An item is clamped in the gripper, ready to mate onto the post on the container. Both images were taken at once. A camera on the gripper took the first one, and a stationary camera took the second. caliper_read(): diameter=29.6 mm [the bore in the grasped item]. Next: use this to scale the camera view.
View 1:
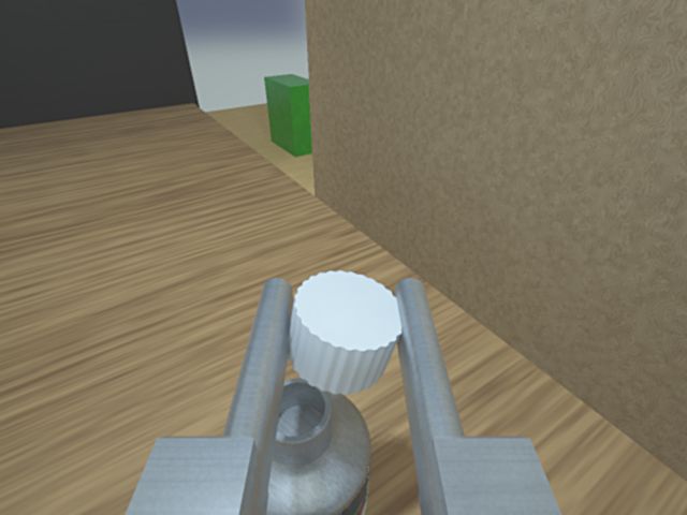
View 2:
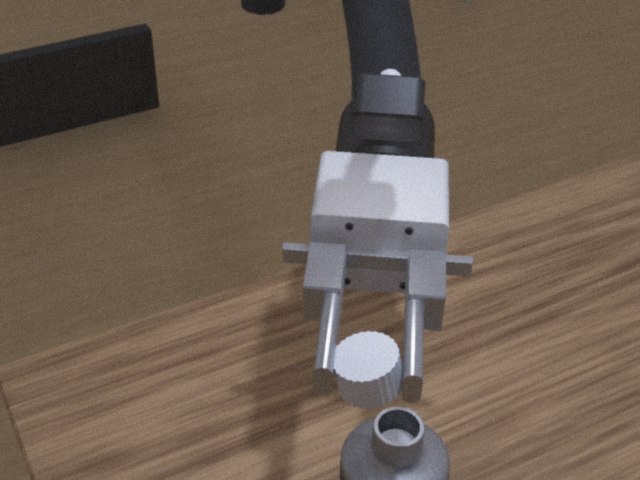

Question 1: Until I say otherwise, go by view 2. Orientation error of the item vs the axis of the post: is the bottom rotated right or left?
Right

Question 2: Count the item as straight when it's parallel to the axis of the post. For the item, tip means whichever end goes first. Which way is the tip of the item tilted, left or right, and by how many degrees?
Right, 12 degrees
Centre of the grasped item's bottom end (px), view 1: [337, 349]
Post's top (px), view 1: [296, 407]
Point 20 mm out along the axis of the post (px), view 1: [291, 376]
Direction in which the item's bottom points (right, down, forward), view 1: [-0.20, 0.80, 0.57]
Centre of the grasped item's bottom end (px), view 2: [371, 383]
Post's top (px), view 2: [398, 426]
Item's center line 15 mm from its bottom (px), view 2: [366, 363]
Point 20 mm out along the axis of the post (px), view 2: [401, 401]
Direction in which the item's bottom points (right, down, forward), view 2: [0.19, 0.76, 0.62]
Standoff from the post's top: 34 mm
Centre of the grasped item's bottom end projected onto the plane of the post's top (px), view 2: [368, 424]
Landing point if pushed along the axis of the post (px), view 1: [338, 405]
